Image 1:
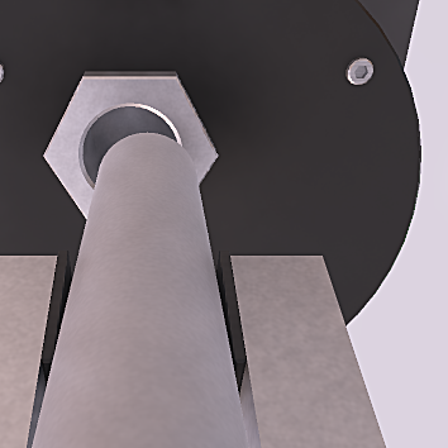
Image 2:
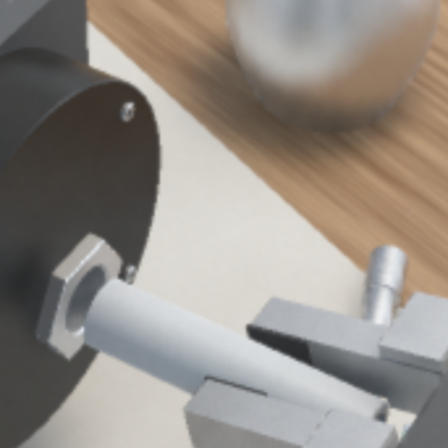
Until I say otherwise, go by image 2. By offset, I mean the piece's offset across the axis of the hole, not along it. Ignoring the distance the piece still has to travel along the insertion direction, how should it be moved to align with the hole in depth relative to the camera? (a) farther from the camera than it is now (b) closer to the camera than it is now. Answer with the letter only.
a
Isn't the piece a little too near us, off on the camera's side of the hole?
Yes
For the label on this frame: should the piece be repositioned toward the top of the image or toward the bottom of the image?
Top
